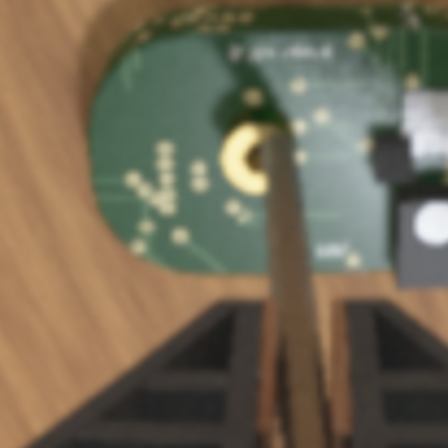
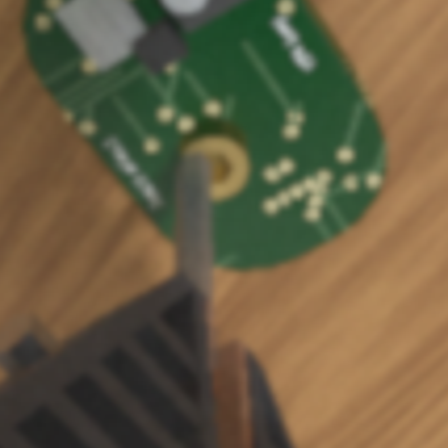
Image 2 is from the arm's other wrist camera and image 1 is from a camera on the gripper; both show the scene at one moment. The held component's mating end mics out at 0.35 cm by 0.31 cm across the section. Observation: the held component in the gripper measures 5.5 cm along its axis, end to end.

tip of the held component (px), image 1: (278, 146)
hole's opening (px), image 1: (261, 159)
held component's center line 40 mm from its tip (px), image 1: (304, 409)
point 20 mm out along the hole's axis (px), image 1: (266, 264)
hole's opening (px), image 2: (213, 168)
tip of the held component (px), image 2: (193, 164)
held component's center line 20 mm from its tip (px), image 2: (193, 262)
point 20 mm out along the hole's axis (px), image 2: (214, 270)
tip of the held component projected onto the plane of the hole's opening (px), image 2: (193, 163)
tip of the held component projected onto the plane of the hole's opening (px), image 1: (278, 145)
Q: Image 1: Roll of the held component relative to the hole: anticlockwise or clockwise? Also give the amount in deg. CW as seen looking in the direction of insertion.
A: Hard to tell from this view: somewhere between 13° clockwise and 18° anticlockwise. A closer look or another angle would help.
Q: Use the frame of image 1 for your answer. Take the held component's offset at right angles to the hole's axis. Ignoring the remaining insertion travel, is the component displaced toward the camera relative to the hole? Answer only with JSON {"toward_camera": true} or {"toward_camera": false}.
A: {"toward_camera": true}
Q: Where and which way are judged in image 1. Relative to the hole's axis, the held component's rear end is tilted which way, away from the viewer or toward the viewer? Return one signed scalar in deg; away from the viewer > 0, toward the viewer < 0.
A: 1
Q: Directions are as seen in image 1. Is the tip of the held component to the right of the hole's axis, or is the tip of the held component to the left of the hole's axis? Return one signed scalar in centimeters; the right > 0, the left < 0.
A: 0.17
